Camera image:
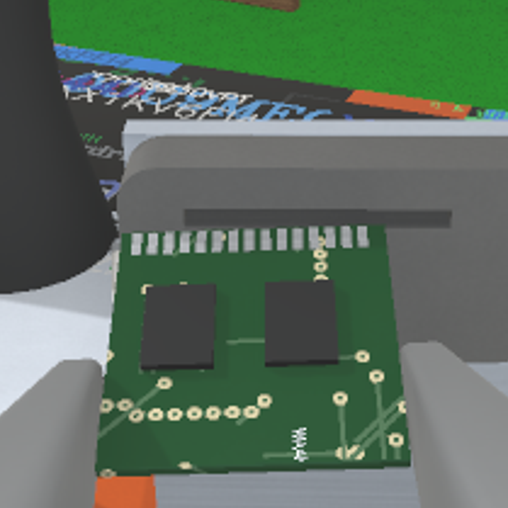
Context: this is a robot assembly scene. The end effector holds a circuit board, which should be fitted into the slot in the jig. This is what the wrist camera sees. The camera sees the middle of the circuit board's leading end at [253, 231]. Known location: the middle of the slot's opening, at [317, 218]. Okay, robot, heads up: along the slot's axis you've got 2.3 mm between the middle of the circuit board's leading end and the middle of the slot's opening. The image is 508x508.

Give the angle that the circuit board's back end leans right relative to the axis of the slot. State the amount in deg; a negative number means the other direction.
2

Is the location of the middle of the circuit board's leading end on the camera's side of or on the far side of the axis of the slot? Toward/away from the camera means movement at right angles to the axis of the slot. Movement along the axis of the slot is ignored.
far side

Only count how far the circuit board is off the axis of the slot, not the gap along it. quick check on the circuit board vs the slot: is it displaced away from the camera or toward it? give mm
away from the camera, 0.8 mm

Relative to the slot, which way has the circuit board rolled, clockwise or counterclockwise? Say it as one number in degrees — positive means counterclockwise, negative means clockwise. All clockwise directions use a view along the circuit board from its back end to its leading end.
1

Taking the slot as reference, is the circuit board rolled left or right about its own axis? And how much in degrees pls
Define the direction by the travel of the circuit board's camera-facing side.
1 deg left

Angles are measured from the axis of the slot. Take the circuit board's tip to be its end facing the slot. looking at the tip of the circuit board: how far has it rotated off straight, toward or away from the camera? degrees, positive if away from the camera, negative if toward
-15°

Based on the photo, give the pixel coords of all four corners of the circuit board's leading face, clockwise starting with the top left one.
[122, 231], [384, 223], [384, 231], [123, 240]

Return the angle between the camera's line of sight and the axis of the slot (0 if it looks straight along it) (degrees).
30

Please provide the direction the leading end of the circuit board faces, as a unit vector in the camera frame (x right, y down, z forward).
[-0.02, -0.73, 0.68]

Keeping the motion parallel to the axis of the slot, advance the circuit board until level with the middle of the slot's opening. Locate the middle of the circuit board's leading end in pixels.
[254, 222]
